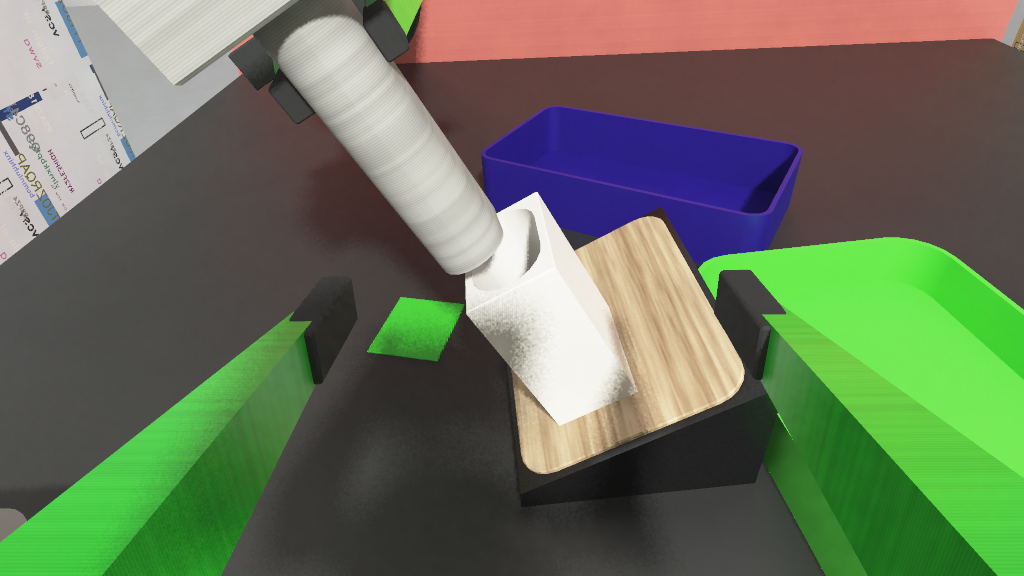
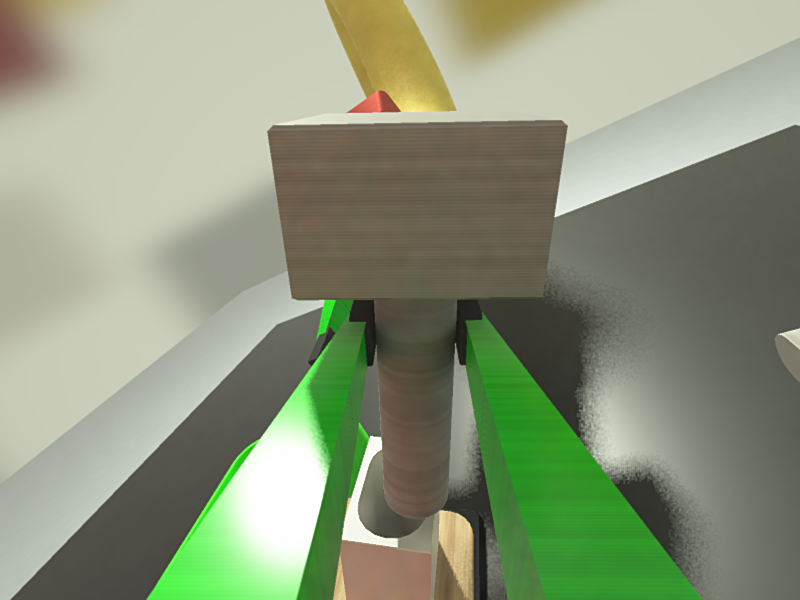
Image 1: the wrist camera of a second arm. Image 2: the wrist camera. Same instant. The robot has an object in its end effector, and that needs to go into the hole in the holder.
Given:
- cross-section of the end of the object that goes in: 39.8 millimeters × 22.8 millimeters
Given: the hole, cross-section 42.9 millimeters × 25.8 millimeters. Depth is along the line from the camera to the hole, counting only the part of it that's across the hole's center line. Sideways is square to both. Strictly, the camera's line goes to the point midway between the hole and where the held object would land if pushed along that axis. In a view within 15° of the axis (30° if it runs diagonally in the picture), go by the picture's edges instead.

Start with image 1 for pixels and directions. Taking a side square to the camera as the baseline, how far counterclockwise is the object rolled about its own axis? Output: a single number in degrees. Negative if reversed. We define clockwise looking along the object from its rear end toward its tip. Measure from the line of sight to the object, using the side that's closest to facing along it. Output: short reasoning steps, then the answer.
Across its tip, its midline runs from (440, 254) to (498, 218)
Square to the camera, that would run from (441, 256) to (496, 215)
So it's rolled about 10° clockwise
Final answer: -10

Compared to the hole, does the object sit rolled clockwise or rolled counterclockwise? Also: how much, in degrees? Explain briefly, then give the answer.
Across its tip, its midline runs from (440, 254) to (498, 218)
Matched to the hole, that would run from (440, 251) to (498, 220)
So it's rolled about 8° counterclockwise
Final answer: 8 degrees counterclockwise

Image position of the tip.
(469, 236)

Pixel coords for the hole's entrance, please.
(503, 247)

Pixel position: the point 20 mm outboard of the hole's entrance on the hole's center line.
(472, 202)

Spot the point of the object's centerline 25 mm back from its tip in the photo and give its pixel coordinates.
(425, 177)

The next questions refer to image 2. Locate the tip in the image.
(415, 469)

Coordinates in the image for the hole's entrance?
(396, 485)

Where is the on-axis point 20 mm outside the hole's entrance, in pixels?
(395, 447)

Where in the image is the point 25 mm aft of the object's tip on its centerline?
(415, 417)

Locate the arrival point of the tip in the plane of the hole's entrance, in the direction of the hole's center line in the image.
(415, 488)

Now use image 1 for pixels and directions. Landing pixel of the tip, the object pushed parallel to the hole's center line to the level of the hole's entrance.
(484, 257)

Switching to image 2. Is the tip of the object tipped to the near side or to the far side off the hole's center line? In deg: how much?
0 degrees

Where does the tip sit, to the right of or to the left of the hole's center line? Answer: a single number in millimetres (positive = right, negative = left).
+7.4

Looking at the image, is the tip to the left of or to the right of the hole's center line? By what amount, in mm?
7.4 mm right
